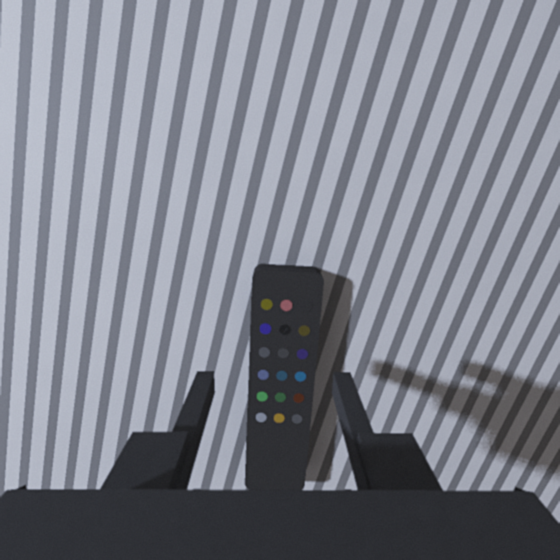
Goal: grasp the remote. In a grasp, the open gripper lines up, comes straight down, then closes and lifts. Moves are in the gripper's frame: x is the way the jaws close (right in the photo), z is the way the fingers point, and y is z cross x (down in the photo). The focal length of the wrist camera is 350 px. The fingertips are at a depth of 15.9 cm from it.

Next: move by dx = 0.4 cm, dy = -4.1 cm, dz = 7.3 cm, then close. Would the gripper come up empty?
Yes.

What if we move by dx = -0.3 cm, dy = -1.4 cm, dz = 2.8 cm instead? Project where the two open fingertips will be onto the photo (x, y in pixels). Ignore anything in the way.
(217, 327) and (319, 328)

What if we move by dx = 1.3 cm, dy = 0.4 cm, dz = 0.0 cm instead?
(245, 388) and (361, 389)

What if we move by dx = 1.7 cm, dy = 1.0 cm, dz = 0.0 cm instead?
(252, 400) and (366, 400)

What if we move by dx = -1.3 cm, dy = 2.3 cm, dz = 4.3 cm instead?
(206, 375) and (296, 375)

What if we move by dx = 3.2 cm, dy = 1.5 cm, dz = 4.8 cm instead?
(283, 358) and (371, 359)

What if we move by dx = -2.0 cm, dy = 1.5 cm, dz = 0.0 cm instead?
(172, 409) and (286, 410)

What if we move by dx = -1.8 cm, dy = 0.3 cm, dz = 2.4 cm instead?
(189, 360) and (291, 361)

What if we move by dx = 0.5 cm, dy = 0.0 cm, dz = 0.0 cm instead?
(226, 380) and (343, 381)
